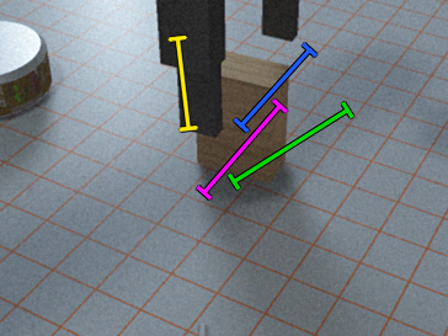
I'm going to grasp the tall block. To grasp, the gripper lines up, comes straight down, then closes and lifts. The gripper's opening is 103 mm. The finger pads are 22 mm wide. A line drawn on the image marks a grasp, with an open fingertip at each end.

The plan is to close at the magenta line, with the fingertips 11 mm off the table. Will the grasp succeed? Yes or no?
Yes
